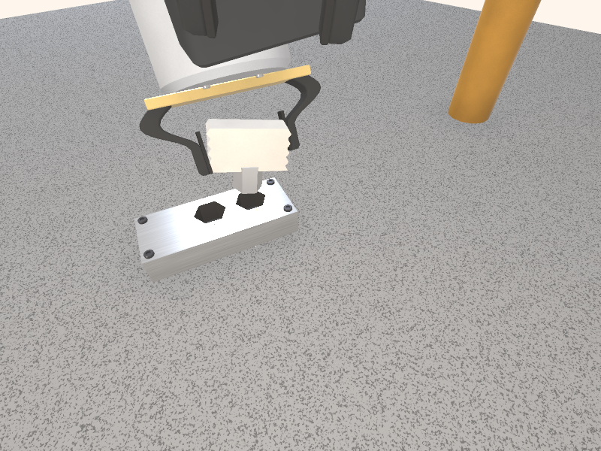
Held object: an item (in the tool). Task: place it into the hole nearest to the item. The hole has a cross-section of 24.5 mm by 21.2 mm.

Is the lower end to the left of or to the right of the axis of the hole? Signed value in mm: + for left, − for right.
0.7
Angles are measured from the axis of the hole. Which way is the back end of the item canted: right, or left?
It's canted right.
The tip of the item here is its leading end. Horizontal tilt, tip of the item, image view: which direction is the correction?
Right
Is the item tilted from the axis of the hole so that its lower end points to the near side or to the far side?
near side
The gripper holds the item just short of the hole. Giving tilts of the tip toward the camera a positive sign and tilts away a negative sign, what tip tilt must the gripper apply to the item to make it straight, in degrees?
-6°
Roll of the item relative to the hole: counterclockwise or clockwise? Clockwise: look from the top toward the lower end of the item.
clockwise
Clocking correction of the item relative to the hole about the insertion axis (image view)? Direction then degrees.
CCW 11 deg
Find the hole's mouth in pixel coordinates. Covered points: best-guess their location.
(250, 199)
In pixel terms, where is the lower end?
(247, 187)
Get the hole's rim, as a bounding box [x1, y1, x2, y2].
[235, 189, 265, 209]
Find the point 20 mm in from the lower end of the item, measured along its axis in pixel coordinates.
(248, 163)
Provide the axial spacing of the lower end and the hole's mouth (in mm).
10.8
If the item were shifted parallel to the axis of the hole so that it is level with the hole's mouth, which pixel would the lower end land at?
(249, 198)
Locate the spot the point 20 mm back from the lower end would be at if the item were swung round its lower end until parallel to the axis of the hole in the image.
(244, 165)
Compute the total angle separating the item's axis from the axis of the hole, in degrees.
11
